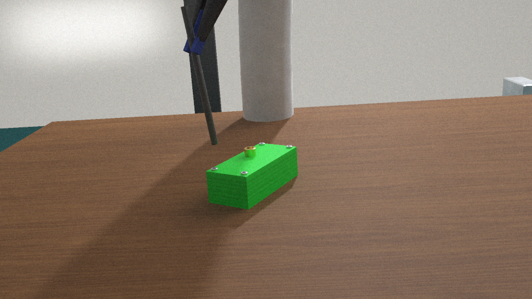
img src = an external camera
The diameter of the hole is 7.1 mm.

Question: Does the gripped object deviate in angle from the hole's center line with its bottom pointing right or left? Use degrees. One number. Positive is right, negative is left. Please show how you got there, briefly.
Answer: Bottom at (215, 143)
50 mm back along its center line: (203, 93)
If it were straight, that would be at (210, 92)
The difference has a component of 6.5 px left
At about 1.09 px/mm, that's 6.5 / 1.09 = 6.0 mm
Its tail end leans asin(6.0 / 50) = 7° that way, so its bottom points right
Final answer: 7

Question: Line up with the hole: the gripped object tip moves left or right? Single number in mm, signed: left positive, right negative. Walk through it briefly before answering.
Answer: Bottom at (215, 143), hole at (249, 147)
Gap along the axis ≈ 7.9 mm
Pushed straight in, it lands at (215, 151)
Its miss has a component of 34.4 px left
Scale that way ≈ 1.04 px/mm
Offset = 34.4 / 1.04 = 33.1 mm
Final answer: -33.1

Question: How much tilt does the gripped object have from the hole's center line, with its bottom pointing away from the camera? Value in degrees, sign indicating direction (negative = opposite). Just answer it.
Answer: 2
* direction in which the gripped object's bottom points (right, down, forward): [0.18, 0.93, 0.33]
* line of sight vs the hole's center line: 74°
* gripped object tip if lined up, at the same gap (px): (249, 139)
